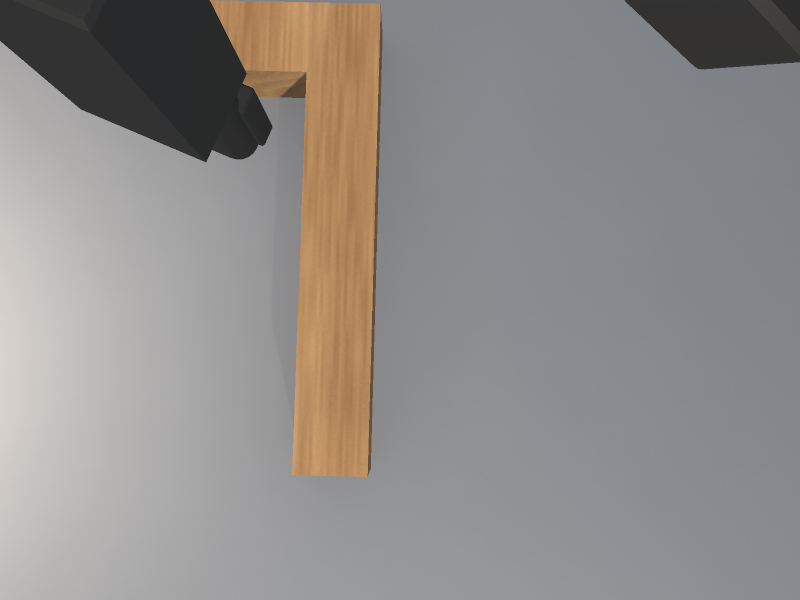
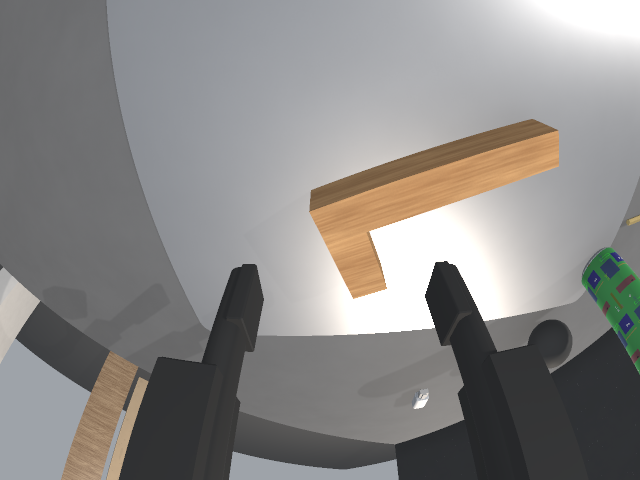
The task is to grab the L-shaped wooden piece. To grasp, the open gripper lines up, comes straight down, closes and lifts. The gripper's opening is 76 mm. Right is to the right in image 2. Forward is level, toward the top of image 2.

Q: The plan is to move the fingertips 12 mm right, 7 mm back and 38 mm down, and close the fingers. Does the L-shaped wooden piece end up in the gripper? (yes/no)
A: yes
